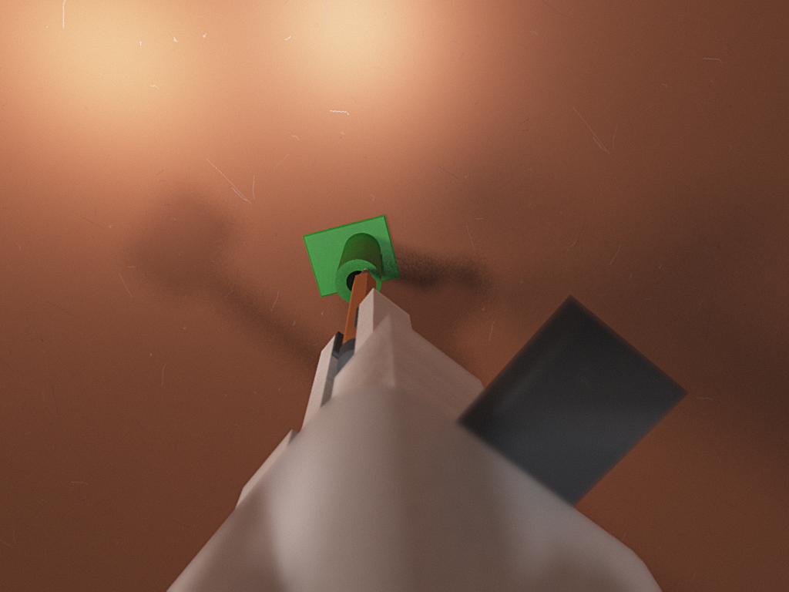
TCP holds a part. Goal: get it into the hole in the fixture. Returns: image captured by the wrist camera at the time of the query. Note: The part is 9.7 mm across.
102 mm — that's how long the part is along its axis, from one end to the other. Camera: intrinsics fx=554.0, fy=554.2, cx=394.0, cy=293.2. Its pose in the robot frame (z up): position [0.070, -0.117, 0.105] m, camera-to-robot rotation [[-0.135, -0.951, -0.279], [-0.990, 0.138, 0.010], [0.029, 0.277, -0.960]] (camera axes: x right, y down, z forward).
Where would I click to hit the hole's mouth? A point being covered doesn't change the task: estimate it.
[358, 282]

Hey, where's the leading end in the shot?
[365, 269]

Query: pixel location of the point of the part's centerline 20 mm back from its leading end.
[364, 281]

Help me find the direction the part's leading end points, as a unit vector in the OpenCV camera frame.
[-0.02, -0.29, 0.96]

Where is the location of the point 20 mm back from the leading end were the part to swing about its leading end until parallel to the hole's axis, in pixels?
[364, 281]

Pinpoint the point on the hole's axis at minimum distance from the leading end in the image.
[357, 283]

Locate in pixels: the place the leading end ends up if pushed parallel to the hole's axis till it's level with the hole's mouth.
[365, 268]

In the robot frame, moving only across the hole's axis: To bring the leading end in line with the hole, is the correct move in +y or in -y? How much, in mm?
4.3 mm +y

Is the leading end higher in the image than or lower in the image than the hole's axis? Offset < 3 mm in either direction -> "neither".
Higher

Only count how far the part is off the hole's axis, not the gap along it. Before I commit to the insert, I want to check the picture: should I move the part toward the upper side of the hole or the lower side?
Move it toward the lower side in the picture.

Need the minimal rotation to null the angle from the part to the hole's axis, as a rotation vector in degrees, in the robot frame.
[0, 1, 0]

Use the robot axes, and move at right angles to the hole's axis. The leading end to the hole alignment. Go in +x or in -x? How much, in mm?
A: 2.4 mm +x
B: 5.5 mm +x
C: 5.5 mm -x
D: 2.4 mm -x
C

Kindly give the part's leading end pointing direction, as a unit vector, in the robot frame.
[0.01, -0.01, -1.00]

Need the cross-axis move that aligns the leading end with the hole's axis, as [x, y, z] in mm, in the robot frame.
[-5.5, 4.3, 0.0]
